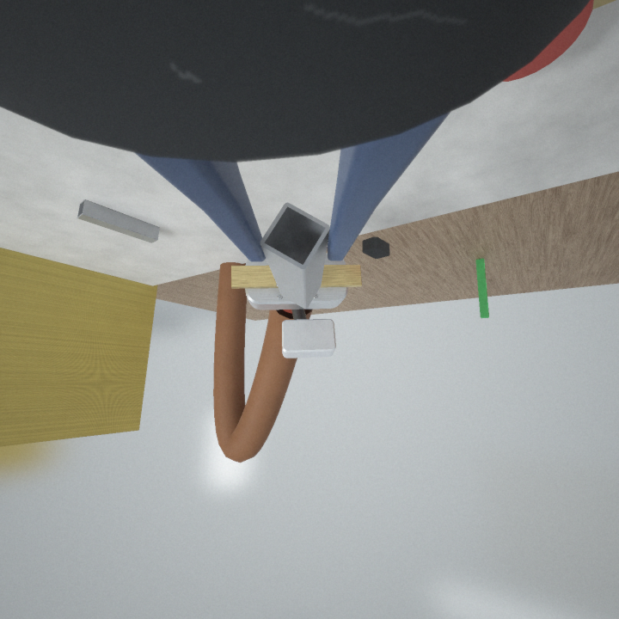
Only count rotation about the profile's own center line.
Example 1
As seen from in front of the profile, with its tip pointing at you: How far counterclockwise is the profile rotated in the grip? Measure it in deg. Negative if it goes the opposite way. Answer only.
31

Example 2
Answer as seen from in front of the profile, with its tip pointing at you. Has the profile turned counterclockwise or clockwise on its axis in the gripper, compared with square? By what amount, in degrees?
Counterclockwise, 31 degrees

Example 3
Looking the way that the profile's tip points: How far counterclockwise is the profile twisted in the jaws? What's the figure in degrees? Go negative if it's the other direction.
-31
